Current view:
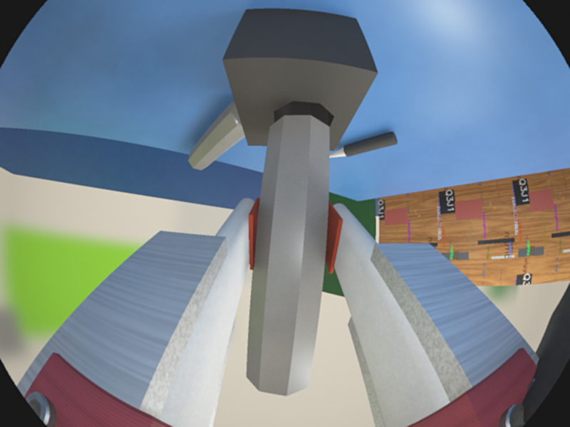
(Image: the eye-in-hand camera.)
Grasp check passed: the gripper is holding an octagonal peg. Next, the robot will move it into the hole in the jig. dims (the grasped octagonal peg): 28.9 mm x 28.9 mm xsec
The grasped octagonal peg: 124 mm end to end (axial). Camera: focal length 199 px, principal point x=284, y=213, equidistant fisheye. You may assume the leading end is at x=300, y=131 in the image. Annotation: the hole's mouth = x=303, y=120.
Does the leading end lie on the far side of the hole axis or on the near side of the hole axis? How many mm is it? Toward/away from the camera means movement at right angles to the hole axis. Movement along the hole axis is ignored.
0 mm
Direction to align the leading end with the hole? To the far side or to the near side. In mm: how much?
0 mm
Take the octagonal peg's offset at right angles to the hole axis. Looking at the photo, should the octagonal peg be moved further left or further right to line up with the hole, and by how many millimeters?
Further right, 1 mm
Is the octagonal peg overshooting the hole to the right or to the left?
left
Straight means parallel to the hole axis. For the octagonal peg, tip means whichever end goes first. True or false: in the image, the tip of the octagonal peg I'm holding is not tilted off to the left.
True
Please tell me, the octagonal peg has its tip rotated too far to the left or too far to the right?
Too far to the right.
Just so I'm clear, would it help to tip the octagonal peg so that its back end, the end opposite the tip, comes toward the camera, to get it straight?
No
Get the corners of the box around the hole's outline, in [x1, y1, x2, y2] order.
[274, 101, 333, 135]
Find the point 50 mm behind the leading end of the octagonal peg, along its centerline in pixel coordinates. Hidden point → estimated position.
x=292, y=230
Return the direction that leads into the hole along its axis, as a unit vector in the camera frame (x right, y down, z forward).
[0.05, -0.99, 0.15]
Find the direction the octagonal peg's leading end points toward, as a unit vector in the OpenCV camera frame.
[0.09, -0.98, 0.18]
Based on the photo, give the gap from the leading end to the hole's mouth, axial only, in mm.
7 mm
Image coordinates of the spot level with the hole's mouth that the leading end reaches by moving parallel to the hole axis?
x=300, y=120
